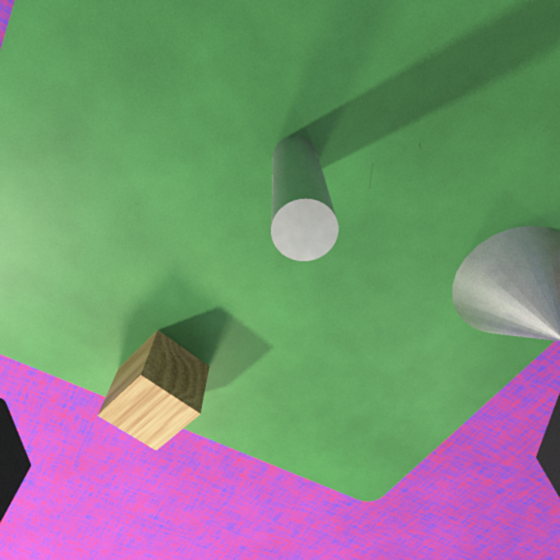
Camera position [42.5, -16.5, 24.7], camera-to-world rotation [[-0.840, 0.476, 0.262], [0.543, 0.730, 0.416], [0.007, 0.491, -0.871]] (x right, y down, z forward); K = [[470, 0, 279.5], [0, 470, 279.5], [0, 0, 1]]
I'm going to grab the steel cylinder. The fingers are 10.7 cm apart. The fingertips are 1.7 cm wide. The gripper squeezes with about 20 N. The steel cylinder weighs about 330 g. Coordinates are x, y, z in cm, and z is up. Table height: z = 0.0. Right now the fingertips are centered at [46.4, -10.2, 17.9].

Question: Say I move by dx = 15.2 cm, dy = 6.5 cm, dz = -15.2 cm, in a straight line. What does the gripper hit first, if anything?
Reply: Nothing

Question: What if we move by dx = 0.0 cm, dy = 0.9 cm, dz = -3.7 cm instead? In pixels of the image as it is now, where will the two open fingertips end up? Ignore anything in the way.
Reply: [108, 350] and [490, 344]
